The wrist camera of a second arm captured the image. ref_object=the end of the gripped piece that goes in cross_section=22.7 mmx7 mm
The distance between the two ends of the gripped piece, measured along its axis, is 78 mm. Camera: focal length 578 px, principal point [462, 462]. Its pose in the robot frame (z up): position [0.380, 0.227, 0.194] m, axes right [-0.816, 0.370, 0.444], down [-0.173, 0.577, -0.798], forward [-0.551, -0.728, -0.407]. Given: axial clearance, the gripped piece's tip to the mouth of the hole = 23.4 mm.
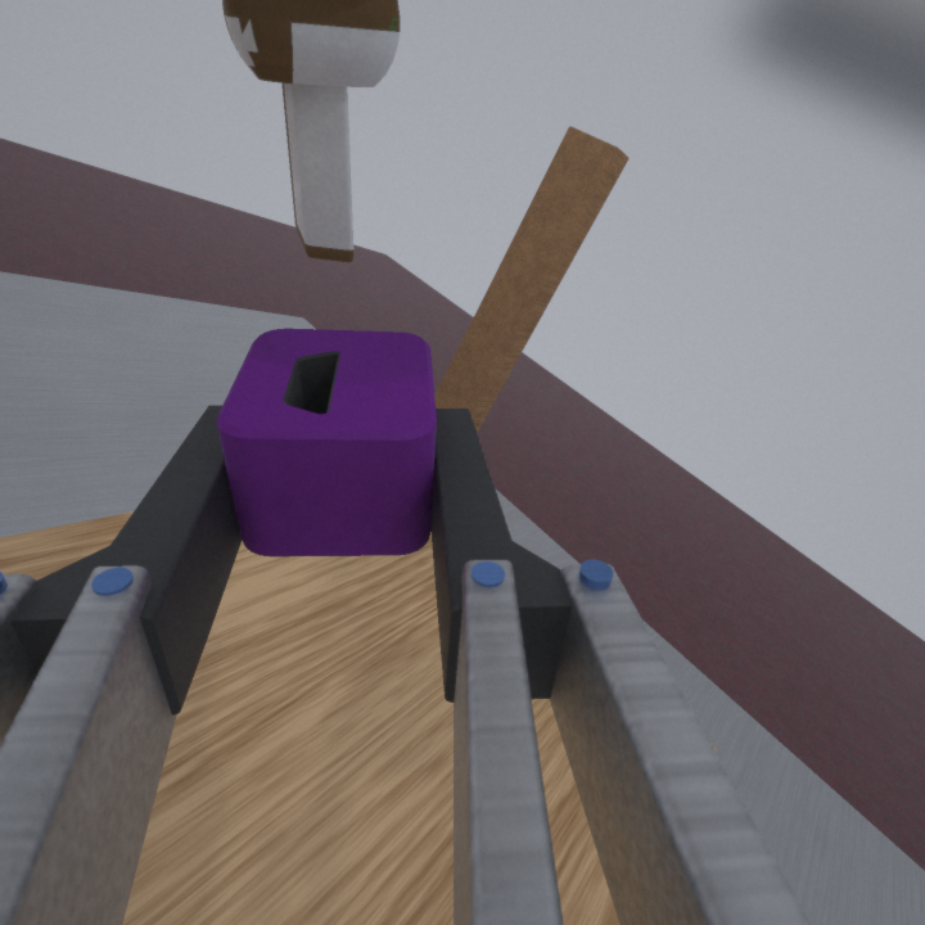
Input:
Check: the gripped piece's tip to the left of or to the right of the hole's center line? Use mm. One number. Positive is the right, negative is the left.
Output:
4

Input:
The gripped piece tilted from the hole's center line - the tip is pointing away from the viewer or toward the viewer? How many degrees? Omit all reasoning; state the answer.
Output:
0°
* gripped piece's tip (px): [321, 242]

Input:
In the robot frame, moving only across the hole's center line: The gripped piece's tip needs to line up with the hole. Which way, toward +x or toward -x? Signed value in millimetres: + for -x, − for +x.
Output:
-4

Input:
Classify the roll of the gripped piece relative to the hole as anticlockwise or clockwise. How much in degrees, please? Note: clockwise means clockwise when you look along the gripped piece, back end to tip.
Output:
anticlockwise, 15°

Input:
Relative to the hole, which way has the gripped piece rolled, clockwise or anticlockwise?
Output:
anticlockwise

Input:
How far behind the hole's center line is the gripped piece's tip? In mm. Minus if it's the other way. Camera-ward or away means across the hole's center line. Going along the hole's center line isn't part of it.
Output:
5

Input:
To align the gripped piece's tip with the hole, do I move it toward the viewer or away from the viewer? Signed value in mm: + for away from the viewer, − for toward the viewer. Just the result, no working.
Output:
-5

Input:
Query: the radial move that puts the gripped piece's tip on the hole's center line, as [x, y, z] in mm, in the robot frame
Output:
[3.9, 4.6, -1.8]

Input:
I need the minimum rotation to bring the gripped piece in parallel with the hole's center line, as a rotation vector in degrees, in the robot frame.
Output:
[0, 0, 0]

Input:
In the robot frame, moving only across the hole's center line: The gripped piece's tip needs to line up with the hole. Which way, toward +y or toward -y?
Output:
+y

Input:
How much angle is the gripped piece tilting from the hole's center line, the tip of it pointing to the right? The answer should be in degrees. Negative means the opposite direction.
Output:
0

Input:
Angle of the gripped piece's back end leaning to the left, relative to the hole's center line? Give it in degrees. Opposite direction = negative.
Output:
0
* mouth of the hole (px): [312, 379]
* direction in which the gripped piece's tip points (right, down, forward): [-0.07, 0.80, 0.60]
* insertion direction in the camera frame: [-0.07, 0.80, 0.60]
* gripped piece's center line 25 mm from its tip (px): [309, 64]
